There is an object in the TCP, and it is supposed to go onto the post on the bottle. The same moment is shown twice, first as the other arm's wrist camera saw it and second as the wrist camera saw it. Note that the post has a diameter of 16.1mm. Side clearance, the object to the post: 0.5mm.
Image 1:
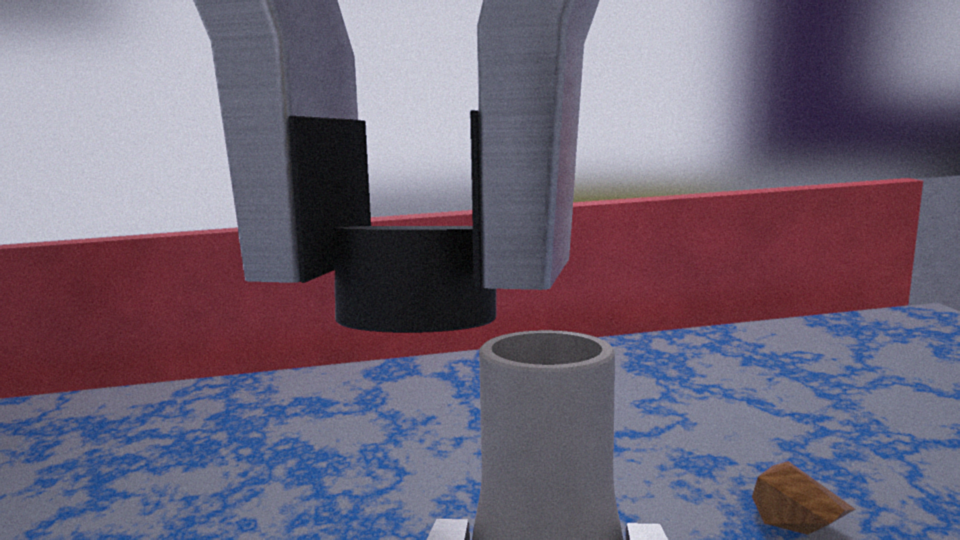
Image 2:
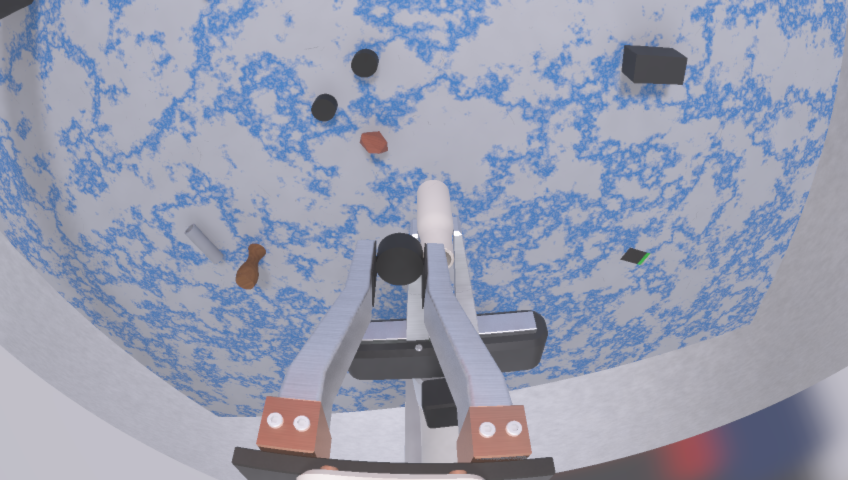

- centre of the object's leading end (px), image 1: (416, 319)
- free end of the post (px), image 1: (546, 347)
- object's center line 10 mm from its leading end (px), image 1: (416, 243)
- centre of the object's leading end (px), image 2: (400, 251)
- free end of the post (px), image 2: (437, 260)
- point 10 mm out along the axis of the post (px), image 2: (438, 274)
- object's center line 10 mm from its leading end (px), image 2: (399, 264)
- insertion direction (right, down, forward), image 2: [-0.02, -0.62, 0.78]
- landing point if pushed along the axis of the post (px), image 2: (400, 249)
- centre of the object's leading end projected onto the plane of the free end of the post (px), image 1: (417, 329)
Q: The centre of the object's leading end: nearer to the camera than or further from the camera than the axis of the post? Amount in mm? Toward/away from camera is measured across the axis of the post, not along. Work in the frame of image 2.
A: 7.0 mm nearer
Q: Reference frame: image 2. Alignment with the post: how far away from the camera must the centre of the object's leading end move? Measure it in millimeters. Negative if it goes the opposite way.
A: 7.0
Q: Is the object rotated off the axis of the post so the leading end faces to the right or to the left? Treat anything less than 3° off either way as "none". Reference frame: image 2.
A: none
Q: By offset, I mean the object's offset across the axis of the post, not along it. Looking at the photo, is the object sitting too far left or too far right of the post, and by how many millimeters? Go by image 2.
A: Too far left, 17.6 mm
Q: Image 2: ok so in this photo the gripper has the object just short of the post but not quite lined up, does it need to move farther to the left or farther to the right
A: farther to the right
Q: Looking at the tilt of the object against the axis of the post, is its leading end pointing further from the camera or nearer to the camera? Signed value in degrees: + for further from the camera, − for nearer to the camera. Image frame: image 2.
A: 5
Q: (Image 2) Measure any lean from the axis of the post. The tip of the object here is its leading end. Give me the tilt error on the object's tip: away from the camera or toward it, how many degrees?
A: Away from the camera, 5°
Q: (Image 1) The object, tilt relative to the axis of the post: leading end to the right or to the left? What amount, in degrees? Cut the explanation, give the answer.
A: 1° left
